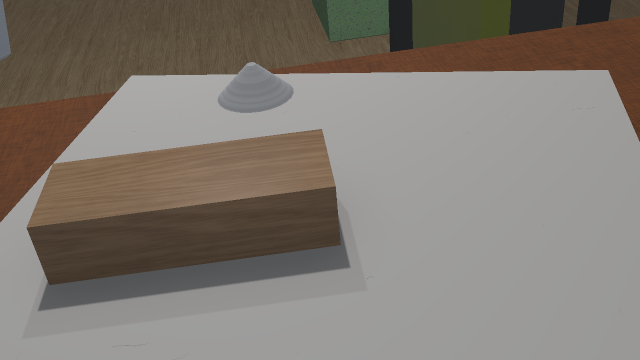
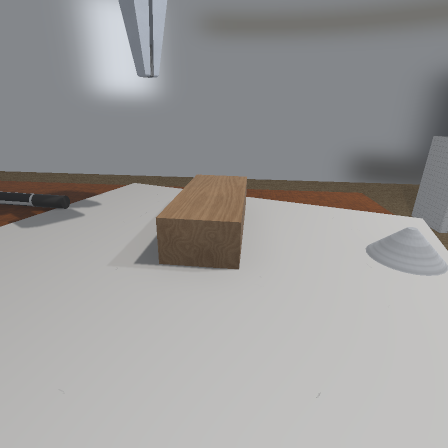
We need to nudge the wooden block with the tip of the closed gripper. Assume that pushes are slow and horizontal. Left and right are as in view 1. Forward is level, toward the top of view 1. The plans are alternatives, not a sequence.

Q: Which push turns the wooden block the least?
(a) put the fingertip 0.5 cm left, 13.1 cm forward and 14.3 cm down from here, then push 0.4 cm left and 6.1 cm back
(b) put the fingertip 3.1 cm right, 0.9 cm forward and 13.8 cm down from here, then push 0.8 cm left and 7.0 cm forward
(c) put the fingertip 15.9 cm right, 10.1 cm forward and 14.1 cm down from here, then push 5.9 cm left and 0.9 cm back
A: (c)

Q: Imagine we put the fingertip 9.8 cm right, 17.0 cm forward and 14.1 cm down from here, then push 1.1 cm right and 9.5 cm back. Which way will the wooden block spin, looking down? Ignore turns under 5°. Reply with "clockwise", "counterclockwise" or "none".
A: clockwise

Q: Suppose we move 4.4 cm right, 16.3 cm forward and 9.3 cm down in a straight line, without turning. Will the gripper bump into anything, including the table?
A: No

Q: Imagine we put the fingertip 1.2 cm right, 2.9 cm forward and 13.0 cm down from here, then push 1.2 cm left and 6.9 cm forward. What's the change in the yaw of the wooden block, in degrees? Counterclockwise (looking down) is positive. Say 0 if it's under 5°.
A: -35

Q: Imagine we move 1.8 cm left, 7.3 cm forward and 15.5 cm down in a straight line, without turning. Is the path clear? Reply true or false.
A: false

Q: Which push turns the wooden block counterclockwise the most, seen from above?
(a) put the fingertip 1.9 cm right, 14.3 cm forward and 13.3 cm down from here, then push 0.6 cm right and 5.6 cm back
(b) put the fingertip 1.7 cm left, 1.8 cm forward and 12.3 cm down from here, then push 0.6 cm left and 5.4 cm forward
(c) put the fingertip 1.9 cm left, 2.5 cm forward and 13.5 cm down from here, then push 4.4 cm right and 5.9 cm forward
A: (a)

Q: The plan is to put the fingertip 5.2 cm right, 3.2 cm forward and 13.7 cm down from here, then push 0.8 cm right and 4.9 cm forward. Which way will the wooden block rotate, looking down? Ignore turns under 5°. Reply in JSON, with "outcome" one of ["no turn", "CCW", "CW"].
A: {"outcome": "CCW"}

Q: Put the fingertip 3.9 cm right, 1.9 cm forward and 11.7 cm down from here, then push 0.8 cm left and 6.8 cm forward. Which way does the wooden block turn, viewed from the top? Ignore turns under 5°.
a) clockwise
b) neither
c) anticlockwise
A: a

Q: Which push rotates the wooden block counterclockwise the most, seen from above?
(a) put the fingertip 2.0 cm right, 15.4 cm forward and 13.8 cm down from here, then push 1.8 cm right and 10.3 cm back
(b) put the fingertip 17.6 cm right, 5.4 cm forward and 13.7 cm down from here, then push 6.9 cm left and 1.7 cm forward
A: (a)
